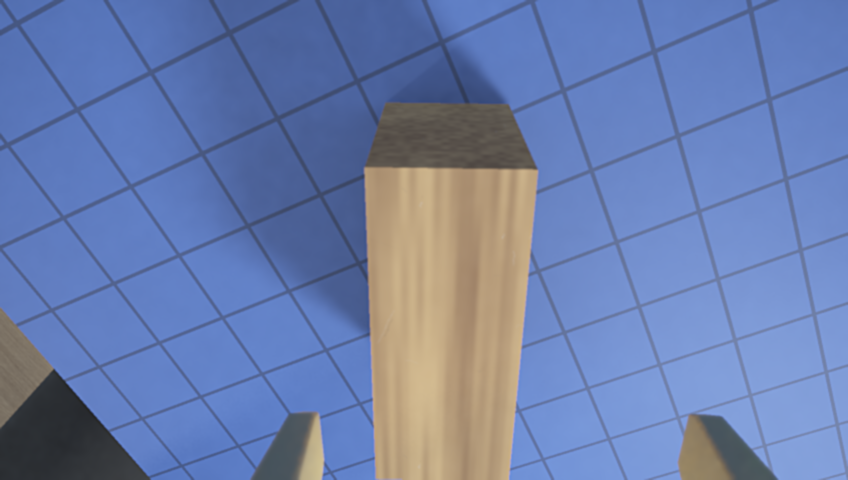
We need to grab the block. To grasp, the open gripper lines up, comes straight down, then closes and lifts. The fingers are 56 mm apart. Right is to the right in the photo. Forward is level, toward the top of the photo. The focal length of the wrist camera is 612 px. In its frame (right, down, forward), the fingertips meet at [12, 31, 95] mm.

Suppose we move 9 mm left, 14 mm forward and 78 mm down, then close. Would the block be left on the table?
No

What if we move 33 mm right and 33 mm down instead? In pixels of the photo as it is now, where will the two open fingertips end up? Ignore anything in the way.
[512, 321] and [789, 322]

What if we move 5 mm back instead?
[323, 462] and [676, 465]

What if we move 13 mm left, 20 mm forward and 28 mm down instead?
[268, 244] and [574, 244]

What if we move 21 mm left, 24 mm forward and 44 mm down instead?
[247, 191] and [522, 190]

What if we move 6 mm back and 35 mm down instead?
[351, 340] and [617, 341]

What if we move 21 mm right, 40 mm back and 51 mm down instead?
[448, 411] and [666, 412]
